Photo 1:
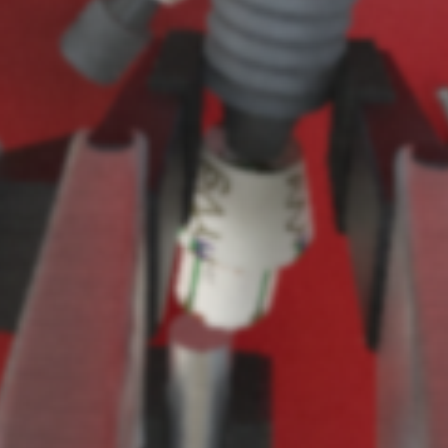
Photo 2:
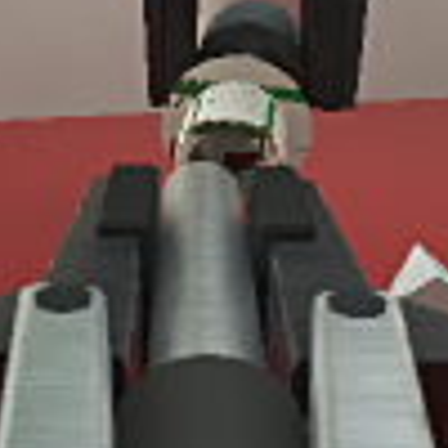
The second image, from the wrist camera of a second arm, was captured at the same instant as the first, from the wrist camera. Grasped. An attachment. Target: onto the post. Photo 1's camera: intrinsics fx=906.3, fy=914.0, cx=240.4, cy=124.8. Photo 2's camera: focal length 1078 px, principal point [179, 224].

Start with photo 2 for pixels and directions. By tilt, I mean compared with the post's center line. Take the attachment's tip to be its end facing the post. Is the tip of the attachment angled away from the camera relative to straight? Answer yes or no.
yes
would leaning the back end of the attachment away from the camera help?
yes
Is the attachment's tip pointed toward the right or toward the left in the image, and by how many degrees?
Toward the left, 7°
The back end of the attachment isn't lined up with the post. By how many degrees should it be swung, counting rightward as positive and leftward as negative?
-7°
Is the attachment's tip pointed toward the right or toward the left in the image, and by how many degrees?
Toward the left, 7°
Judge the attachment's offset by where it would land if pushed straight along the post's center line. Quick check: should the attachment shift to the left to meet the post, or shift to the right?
It should shift to the left.
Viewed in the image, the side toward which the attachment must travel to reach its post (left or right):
Left
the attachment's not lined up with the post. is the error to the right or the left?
to the right
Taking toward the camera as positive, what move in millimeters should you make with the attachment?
-1.2 mm
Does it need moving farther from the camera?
Yes.
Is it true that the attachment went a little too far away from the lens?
No
